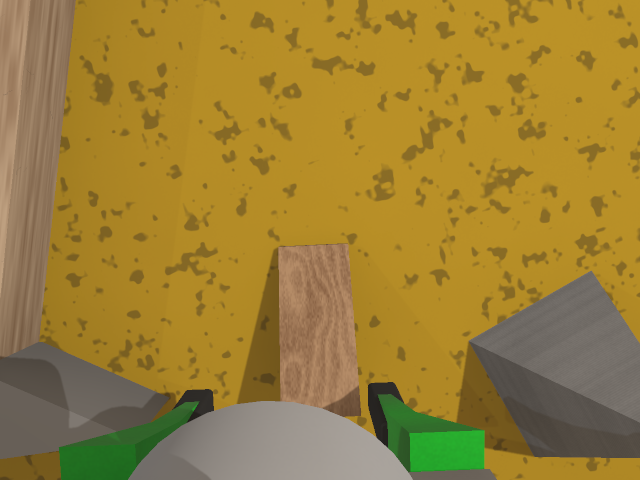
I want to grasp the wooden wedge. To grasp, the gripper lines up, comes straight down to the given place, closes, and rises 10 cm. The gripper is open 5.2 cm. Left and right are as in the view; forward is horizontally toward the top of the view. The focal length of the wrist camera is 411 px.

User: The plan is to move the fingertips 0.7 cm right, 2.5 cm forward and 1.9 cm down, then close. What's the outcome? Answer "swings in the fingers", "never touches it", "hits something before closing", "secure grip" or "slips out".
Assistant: secure grip

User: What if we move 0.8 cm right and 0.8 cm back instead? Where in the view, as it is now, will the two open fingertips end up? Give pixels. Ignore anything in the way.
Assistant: (237, 426) and (390, 420)

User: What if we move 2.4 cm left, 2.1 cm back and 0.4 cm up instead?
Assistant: (139, 472) and (296, 465)

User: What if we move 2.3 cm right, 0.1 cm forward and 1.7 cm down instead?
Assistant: (285, 379) and (422, 374)

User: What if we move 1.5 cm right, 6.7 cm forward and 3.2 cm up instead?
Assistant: (237, 201) and (445, 194)

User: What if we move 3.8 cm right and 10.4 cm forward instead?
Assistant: (325, 89) and (486, 84)

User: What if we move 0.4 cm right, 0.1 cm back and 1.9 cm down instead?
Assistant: (236, 381) and (371, 376)
